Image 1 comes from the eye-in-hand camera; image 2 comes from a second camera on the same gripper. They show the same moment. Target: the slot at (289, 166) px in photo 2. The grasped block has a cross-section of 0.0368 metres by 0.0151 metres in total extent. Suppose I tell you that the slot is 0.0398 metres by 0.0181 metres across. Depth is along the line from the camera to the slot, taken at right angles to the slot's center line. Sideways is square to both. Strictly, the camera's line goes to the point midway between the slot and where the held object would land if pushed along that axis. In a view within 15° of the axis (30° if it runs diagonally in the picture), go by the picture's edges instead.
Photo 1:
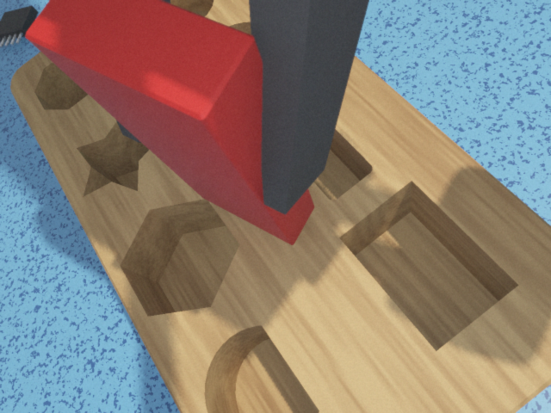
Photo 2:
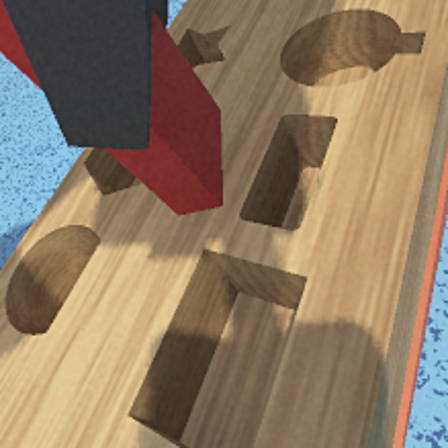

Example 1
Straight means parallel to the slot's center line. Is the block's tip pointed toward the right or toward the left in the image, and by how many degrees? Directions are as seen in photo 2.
Toward the right, 4.4°
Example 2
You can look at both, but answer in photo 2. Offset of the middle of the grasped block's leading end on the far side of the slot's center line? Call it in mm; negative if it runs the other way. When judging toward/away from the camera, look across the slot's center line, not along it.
17
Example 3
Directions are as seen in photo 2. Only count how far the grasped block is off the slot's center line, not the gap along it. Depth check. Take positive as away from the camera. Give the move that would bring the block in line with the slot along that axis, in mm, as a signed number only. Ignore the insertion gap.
-17
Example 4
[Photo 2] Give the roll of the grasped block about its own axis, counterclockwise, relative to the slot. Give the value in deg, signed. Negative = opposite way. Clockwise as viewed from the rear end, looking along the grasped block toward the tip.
23.3
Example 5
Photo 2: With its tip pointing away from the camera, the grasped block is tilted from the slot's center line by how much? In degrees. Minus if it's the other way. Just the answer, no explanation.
4.9
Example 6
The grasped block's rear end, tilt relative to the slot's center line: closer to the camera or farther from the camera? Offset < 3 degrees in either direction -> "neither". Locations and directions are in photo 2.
closer
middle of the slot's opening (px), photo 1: (317, 147)
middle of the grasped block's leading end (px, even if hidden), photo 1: (257, 201)
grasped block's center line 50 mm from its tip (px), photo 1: (210, 140)
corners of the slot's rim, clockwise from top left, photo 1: (265, 127), (303, 97), (375, 169), (332, 202)
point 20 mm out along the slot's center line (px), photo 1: (306, 116)
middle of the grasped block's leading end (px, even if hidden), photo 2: (200, 160)
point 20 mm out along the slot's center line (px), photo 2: (269, 120)
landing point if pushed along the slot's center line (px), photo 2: (203, 164)
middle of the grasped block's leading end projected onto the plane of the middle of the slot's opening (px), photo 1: (259, 204)
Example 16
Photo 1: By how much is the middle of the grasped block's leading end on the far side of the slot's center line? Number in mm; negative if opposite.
-9
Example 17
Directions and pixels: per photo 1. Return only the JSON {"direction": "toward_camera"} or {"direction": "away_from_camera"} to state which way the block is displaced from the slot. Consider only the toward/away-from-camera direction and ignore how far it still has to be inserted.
{"direction": "toward_camera"}
